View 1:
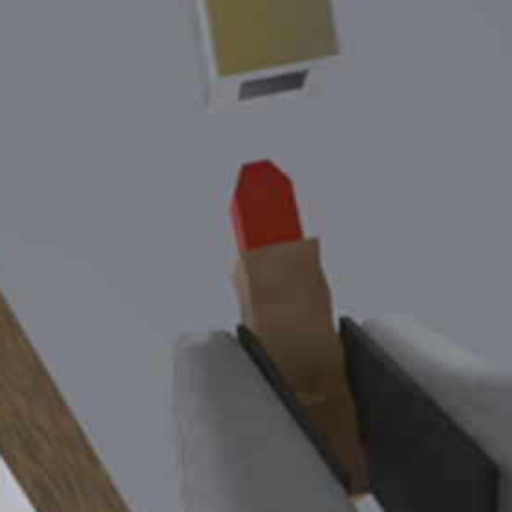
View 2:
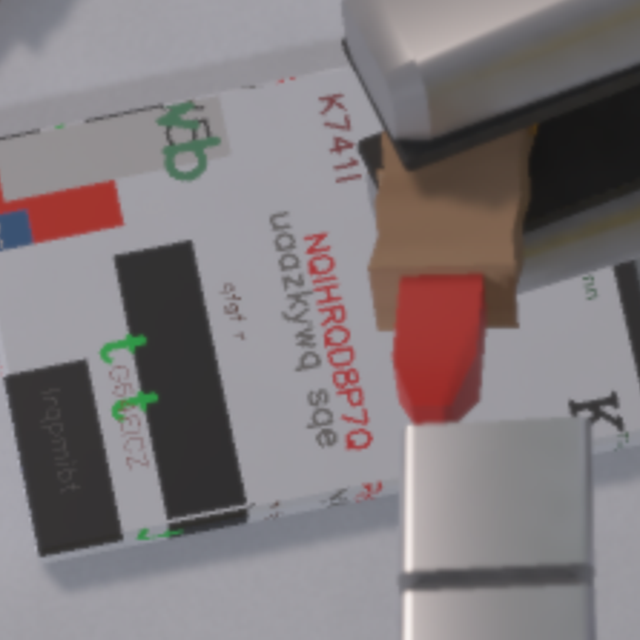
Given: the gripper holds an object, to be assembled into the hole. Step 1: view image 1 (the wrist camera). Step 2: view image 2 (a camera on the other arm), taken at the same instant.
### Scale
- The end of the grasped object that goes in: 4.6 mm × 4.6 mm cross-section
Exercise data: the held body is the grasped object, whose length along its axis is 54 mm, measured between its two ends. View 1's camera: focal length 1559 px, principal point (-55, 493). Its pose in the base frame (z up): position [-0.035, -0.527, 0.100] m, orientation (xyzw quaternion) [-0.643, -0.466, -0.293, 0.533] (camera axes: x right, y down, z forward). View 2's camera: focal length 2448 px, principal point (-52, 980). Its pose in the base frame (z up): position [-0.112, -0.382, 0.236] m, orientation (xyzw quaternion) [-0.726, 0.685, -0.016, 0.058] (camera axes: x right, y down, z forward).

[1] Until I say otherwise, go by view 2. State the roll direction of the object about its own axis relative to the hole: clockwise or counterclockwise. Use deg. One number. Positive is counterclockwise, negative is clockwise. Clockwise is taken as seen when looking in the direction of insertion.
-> -2

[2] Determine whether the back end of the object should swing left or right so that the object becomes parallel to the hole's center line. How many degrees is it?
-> 4° left

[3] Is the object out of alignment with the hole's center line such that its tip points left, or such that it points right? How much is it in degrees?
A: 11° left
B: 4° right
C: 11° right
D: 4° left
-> D

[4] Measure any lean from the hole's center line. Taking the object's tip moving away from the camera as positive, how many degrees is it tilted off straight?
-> 2°

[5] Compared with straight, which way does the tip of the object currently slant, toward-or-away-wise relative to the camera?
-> Away from the camera

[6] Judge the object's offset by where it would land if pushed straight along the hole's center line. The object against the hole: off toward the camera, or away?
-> away
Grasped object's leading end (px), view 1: (253, 165)
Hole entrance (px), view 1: (272, 85)
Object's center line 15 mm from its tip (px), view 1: (291, 343)
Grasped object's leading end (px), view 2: (432, 416)
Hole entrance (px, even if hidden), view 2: (495, 472)
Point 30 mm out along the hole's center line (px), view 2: (493, 37)
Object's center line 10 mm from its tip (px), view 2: (447, 266)
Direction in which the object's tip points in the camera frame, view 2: [-0.14, 0.94, -0.31]
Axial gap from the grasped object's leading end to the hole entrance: 5.3 mm
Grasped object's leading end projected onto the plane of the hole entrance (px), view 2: (432, 496)
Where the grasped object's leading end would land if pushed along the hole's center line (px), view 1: (242, 102)
